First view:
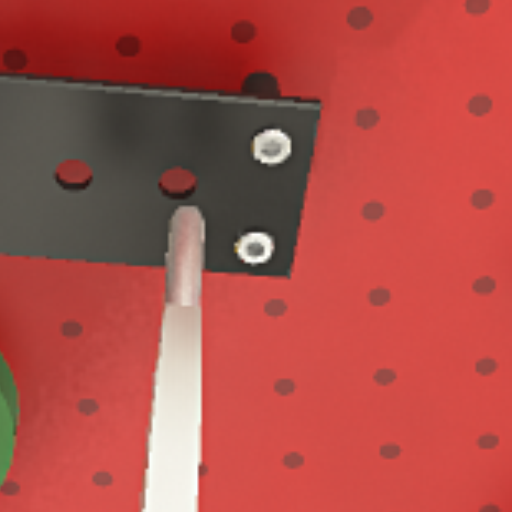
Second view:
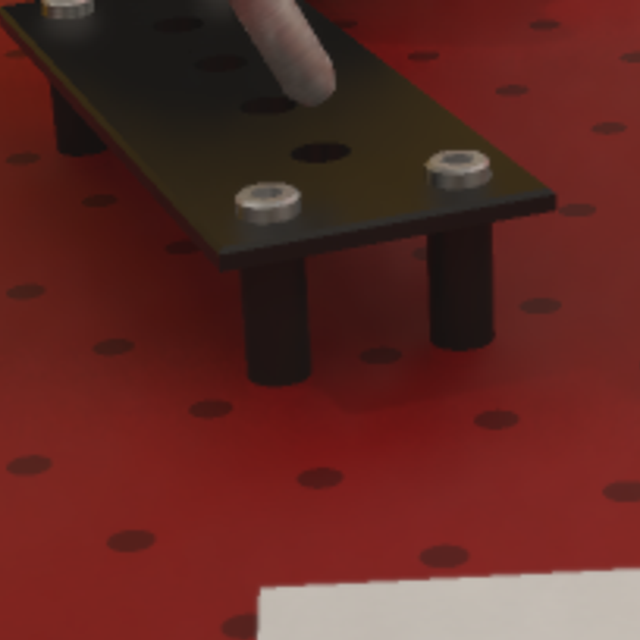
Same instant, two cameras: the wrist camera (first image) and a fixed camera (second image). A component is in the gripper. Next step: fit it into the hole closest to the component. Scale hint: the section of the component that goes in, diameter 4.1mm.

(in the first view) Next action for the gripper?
Swing the component's tail end 6° right and 27° closer to the camera, pivoting on its tip. Move the component 1 mm left. Then guide it straight in.
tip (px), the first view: (188, 210)
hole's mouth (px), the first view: (177, 184)
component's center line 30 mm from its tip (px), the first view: (168, 494)
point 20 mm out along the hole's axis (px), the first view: (182, 301)
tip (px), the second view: (319, 96)
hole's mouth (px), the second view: (320, 152)
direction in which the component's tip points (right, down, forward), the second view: [0.51, 0.65, 0.56]
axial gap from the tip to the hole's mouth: 5 mm
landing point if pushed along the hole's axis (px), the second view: (323, 157)
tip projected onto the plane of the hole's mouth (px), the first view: (187, 186)
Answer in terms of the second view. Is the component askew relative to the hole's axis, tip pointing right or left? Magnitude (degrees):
right, 27°
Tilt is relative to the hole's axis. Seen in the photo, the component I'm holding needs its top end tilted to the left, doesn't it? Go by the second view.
No
